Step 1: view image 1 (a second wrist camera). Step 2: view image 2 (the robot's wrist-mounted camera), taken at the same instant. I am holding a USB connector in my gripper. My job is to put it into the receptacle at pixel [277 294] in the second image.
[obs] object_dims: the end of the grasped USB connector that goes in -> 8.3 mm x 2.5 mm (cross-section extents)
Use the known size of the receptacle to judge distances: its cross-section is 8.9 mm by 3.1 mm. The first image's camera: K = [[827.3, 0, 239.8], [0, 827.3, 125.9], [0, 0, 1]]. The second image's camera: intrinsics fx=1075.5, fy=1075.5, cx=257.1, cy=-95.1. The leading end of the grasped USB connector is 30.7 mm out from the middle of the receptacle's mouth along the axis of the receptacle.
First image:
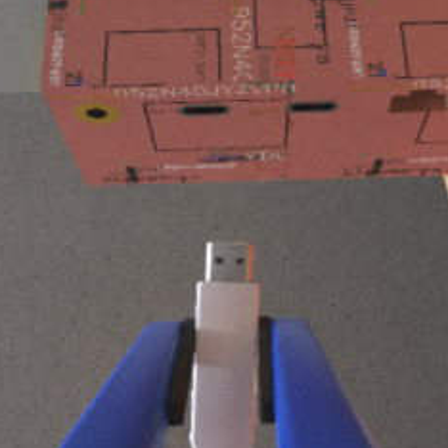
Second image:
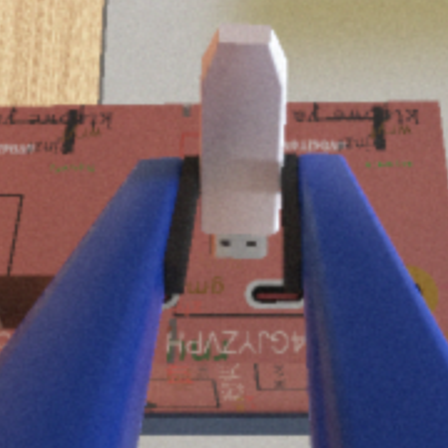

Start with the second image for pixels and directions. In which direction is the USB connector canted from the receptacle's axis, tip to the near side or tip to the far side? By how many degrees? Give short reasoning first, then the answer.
Tip at (238, 252)
30 mm back along its center line: (243, 92)
If it were straight, that would be at (225, 143)
The difference has a component of 54.1 px to the far side
At about 6.91 px/mm, that's 54.1 / 6.91 = 7.8 mm
Its rear end leans asin(7.8 / 30) = 15° that way, so its tip points to the near side
So: near side, 15°

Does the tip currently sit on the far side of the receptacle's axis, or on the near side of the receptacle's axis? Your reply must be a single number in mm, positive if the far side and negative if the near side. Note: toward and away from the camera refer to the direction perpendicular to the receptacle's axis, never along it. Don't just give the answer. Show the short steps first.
The second image: tip at (238, 252), receptacle at (277, 294)
The first image: tip at (230, 242), receptacle at (204, 110)
Let g be the gap along the axis, d the offset away from the second image's camera, and s the offset to the right in the second image
s ≈ -5.5 mm
In the second image it looks 5.9 mm out along the axis: 0.39 g + 0.92 d + 0.03 s = 5.9
In the first image it looks 23.7 mm out along the axis: 0.88 g + 0.46 d + 0.07 s = 23.7
Solving: g = 30.7 mm, d = -6.4 mm
So: -6.4

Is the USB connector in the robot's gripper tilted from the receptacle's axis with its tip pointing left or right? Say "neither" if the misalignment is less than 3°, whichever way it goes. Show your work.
Tip at (238, 252)
30 mm back along its center line: (243, 92)
If it were straight, that would be at (225, 143)
The difference has a component of 21.2 px right
At about 8.01 px/mm, that's 21.2 / 8.01 = 2.6 mm
Its rear end leans asin(2.6 / 30) = 5° that way, so its tip points left
So: left

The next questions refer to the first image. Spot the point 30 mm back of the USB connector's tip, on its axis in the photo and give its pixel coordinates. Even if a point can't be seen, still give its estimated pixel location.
(223, 418)

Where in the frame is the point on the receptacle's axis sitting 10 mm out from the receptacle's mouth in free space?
(204, 154)

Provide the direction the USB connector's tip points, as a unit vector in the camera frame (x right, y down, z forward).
[0.04, -0.98, 0.19]

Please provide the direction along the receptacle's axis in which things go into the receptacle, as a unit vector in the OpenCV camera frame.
[-0.02, -0.89, 0.45]

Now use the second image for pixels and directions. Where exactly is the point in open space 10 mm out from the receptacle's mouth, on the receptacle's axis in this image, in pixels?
(276, 268)

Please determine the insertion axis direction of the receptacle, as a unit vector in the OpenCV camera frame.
[0.04, 0.68, 0.73]

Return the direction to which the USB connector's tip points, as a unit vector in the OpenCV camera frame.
[-0.03, 0.85, 0.52]

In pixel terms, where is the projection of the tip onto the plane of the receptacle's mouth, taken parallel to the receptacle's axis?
(247, 336)

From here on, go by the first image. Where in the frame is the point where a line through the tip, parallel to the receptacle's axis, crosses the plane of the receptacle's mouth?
(227, 92)

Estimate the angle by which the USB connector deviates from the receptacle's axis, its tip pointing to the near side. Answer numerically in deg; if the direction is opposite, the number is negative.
16
